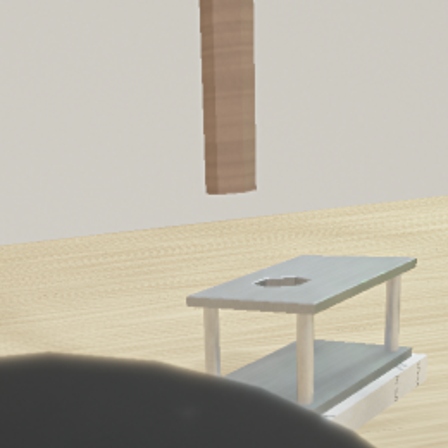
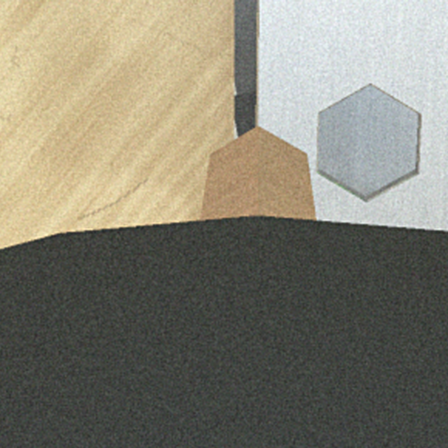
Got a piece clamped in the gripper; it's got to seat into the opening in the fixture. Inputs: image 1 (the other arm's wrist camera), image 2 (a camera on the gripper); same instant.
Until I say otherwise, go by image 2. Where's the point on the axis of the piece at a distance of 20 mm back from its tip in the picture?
(258, 213)

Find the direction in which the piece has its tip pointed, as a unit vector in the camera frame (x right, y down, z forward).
[-0.02, -0.35, 0.94]

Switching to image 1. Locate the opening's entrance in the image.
(281, 281)

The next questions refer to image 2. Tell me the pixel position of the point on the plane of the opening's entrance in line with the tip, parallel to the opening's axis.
(259, 144)

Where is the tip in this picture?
(258, 181)

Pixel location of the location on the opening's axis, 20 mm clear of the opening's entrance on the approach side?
(377, 169)

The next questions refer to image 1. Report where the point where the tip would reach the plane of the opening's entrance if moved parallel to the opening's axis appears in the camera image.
(233, 279)

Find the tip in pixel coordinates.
(230, 192)

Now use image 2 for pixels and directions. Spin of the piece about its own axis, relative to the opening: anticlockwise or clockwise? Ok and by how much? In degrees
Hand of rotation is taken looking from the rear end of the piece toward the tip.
Anticlockwise, 1°

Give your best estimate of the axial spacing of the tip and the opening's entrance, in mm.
28.4 mm

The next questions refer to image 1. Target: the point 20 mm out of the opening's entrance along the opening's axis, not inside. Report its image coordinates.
(281, 218)

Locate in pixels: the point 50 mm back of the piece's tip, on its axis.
(226, 21)

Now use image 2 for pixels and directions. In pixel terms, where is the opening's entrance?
(368, 143)

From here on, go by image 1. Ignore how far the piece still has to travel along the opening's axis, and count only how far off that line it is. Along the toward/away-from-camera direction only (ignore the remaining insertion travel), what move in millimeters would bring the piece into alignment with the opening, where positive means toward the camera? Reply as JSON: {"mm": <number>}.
{"mm": 8.4}

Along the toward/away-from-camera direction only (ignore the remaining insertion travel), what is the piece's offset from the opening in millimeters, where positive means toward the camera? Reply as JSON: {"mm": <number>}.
{"mm": -8.4}
